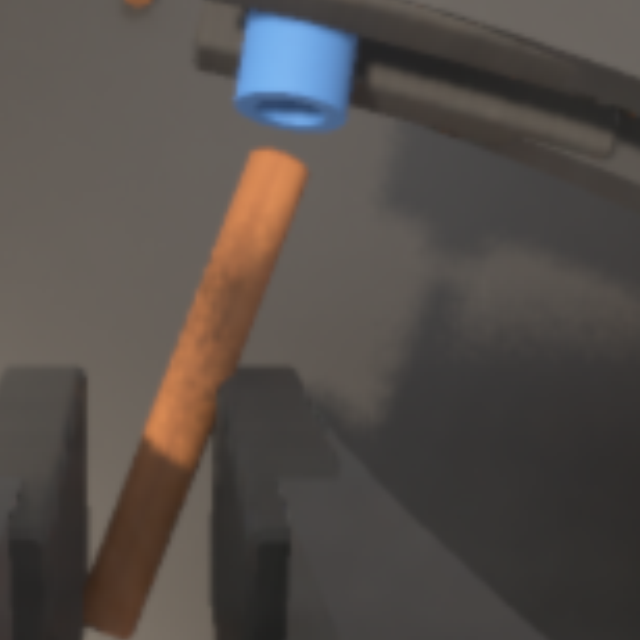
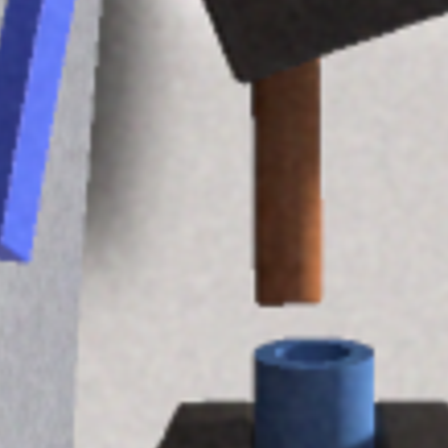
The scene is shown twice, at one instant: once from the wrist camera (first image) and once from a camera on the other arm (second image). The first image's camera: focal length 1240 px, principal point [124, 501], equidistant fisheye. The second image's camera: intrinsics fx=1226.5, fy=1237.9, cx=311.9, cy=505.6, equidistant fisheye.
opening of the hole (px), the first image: [290, 112]
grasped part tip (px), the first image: [281, 160]
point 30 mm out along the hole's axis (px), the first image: [228, 512]
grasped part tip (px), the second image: [288, 305]
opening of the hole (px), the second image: [313, 352]
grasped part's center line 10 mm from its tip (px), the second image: [286, 158]
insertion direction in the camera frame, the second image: [0.00, 0.93, 0.37]
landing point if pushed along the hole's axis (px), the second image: [289, 352]
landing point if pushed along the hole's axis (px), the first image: [287, 119]
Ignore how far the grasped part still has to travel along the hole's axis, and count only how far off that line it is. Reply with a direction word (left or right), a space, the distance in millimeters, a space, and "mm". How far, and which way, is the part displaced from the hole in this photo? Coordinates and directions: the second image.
left 1.7 mm
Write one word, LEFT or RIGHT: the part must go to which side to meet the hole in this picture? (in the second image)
RIGHT
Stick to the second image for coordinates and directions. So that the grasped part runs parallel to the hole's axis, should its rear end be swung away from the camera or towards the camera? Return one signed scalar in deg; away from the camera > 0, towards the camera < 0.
-12
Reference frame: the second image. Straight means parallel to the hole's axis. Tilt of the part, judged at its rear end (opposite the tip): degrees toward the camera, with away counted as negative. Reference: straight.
-12°
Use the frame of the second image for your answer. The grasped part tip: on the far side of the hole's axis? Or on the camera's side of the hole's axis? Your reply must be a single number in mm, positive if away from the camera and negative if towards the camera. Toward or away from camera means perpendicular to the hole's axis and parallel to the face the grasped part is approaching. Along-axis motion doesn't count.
0.0
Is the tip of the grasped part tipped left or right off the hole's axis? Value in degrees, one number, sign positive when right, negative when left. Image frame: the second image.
0
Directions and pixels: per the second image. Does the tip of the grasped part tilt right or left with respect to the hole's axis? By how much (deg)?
0 degrees
